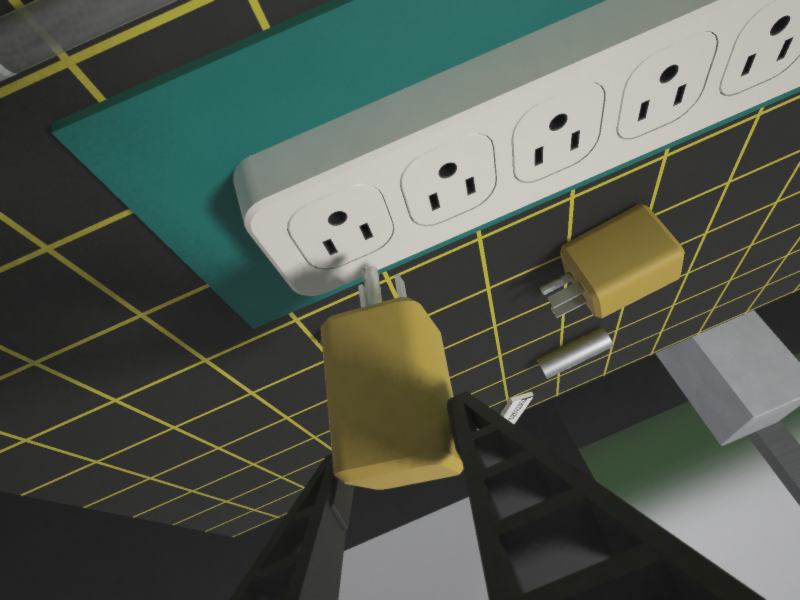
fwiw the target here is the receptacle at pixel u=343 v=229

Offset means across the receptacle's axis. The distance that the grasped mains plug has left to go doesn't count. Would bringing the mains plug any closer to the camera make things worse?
No

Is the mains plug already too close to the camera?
No

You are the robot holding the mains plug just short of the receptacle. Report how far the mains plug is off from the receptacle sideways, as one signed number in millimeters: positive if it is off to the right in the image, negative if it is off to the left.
+4.1 mm

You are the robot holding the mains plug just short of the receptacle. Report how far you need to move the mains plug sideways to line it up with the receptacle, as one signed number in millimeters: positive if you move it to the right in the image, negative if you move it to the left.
-4.1 mm

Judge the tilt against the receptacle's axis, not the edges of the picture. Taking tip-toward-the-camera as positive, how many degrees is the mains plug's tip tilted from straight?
6 degrees

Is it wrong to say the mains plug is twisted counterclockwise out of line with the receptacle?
No

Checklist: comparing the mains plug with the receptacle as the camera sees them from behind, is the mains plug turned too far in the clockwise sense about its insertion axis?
No

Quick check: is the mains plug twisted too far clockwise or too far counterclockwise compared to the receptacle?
counterclockwise

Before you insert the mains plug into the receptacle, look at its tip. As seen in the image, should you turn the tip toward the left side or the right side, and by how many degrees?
The left side, 12 degrees

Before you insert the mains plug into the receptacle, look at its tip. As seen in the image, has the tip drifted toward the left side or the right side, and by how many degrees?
The right side, 12 degrees

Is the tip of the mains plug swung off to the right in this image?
Yes.
